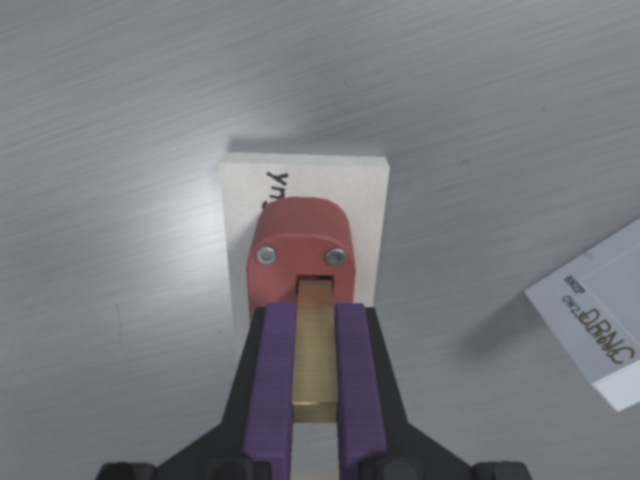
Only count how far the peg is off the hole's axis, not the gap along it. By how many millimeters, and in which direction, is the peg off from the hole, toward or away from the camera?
0.7 mm away from the camera
